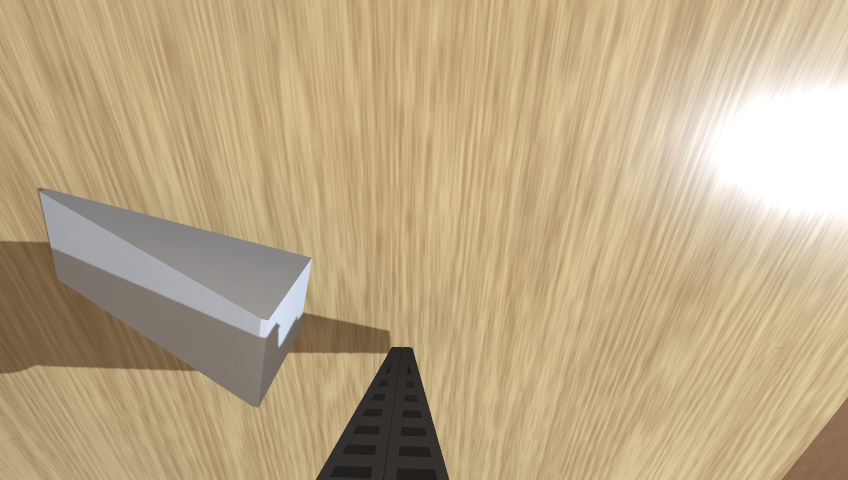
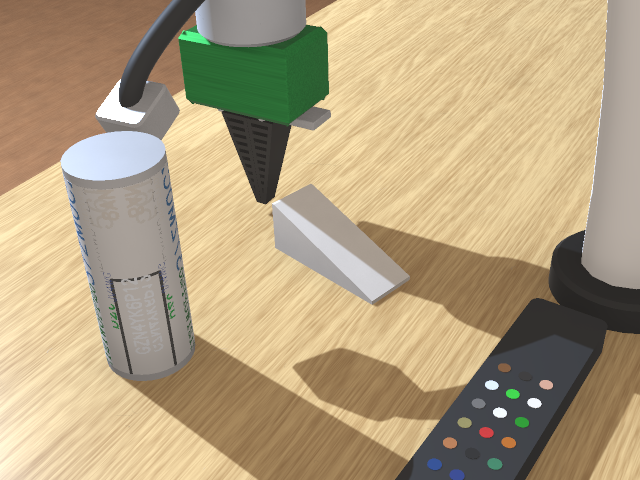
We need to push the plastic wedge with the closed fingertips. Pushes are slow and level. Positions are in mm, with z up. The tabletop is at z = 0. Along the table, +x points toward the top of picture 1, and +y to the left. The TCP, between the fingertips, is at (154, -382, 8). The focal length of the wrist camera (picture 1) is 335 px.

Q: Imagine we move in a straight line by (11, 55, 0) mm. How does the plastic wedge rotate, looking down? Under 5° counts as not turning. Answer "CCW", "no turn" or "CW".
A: CW

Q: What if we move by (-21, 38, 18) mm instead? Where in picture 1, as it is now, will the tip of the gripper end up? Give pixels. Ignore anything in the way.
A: (301, 430)

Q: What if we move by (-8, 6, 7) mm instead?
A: (387, 386)

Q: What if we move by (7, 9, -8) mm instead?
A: (383, 332)
